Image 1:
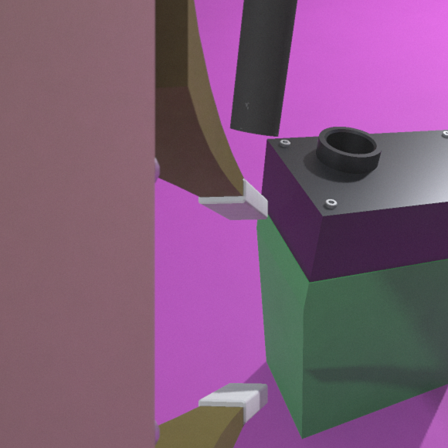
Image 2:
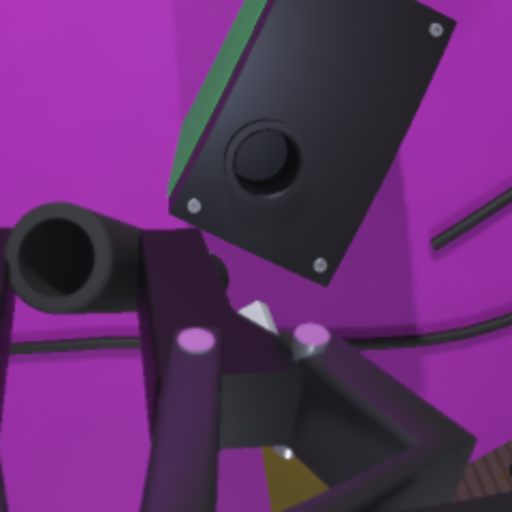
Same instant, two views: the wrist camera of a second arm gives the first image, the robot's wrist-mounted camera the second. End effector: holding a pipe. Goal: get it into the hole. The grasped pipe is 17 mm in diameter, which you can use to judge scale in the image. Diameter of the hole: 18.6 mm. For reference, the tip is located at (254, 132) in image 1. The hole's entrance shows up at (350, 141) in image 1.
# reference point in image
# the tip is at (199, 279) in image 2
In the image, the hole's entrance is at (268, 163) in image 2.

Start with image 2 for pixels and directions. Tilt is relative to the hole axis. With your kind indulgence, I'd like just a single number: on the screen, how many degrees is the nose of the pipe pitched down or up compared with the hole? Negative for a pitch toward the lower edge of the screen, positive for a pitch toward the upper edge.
-17°

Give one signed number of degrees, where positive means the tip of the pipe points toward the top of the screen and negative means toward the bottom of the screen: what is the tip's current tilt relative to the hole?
-17

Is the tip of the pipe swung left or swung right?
It's swung right.

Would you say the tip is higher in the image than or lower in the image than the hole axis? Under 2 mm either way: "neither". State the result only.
Lower

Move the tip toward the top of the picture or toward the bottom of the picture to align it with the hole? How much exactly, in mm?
Up, 33.1 mm
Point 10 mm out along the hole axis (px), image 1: (356, 115)
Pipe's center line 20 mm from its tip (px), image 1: (262, 70)
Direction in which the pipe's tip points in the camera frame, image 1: [-0.17, 0.92, 0.36]
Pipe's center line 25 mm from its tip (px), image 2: (182, 277)
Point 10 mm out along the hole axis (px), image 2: (272, 168)
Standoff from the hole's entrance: 4.2 mm
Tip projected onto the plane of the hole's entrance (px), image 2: (199, 276)
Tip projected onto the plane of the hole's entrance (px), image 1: (253, 143)
